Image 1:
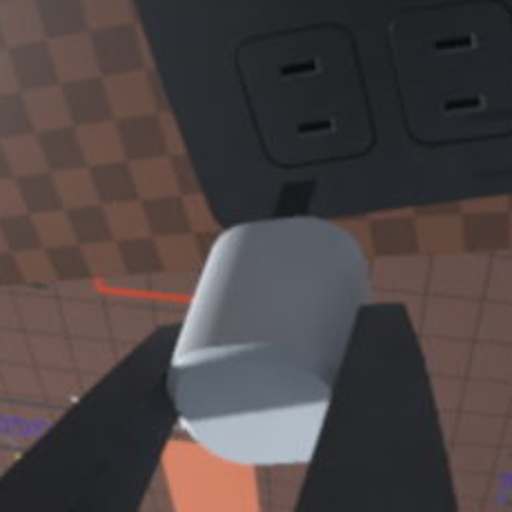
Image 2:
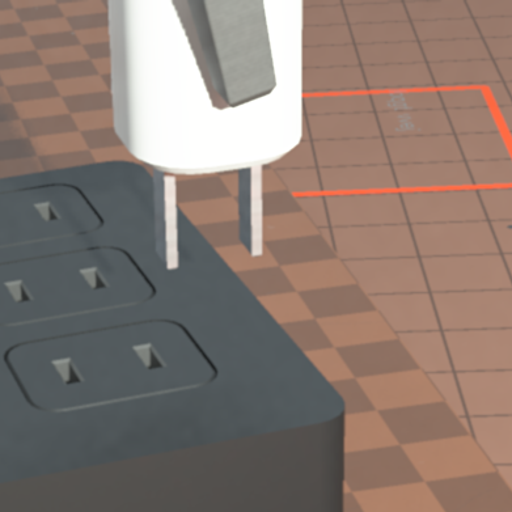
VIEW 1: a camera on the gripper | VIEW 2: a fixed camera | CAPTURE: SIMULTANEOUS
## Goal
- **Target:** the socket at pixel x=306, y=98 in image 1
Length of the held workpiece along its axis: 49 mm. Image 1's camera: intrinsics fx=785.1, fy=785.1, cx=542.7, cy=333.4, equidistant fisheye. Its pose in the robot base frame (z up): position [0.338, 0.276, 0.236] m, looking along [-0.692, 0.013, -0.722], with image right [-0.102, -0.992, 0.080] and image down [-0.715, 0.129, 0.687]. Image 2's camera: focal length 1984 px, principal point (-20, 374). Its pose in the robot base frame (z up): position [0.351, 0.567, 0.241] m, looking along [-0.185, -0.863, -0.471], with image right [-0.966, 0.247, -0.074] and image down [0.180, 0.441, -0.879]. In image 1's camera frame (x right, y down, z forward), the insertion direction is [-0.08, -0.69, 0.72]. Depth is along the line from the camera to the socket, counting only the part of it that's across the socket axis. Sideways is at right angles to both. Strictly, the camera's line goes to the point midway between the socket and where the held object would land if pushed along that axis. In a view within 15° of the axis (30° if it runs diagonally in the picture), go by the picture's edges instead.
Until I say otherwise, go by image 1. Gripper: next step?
Turn the held workpiece 2.6° counterclockwise, as seen from its rear end. Shift the held workpiece 7 mm left and 14 mm closer to the camera. Then slide it straight in.
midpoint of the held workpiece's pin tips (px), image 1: (308, 212)
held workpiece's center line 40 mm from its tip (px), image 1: (270, 369)
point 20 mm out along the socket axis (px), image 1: (286, 151)
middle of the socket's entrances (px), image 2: (108, 363)
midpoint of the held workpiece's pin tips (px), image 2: (208, 255)
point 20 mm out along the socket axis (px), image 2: (102, 241)
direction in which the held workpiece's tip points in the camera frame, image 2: [0.07, 0.88, 0.47]
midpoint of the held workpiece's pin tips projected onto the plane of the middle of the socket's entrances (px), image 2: (210, 348)
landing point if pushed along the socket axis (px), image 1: (320, 168)
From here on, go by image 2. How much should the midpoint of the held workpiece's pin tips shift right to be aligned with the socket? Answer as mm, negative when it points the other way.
-15
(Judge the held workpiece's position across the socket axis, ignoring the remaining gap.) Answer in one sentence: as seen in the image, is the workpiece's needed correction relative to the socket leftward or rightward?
Its needed correction is leftward.
